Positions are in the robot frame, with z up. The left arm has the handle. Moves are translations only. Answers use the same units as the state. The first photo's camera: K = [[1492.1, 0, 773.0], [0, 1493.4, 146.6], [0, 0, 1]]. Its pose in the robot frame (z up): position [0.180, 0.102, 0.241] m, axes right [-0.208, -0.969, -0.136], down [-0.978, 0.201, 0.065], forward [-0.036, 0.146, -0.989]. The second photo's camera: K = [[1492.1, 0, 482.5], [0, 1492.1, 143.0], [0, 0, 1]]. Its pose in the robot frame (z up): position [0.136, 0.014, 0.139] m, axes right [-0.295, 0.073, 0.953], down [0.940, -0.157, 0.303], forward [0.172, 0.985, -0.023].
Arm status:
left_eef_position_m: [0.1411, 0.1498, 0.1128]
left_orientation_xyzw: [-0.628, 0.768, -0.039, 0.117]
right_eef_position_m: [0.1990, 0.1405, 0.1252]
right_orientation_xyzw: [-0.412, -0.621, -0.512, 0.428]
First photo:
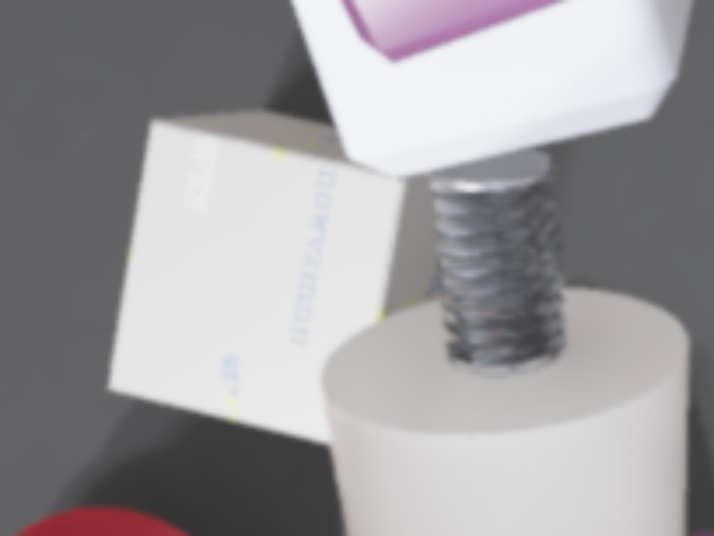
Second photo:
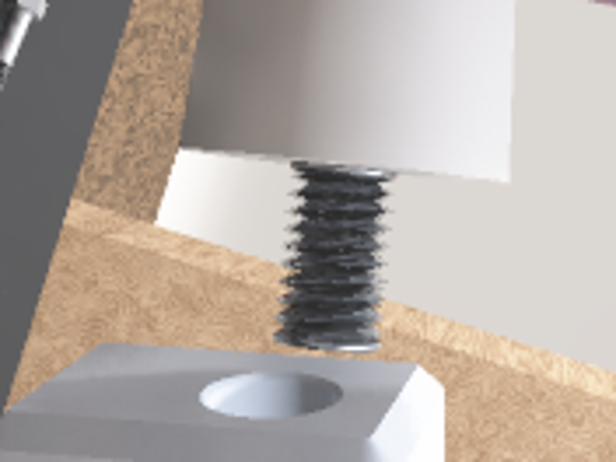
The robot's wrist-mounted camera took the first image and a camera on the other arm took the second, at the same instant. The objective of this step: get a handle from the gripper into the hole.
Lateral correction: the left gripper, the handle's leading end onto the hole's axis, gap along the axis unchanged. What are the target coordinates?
[0.1421, 0.1445, 0.1093]
